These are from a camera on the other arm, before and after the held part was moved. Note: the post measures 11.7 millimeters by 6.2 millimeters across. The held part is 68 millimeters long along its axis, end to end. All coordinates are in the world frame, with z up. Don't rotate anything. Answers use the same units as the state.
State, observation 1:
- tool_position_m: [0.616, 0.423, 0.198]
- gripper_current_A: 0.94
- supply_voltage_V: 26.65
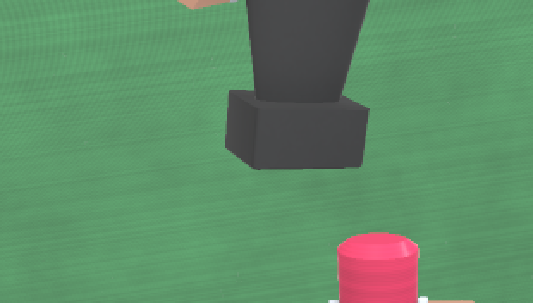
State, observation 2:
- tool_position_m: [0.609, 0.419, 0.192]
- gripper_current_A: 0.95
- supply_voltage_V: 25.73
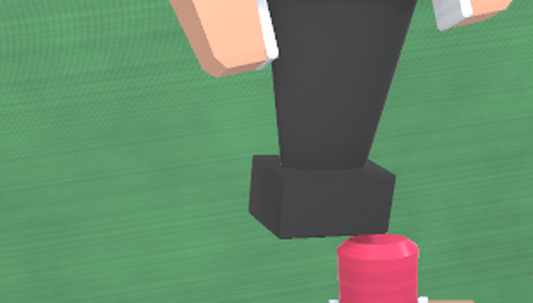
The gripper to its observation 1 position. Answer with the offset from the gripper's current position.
[0.007, 0.004, 0.006]
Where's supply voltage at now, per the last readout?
25.73 V
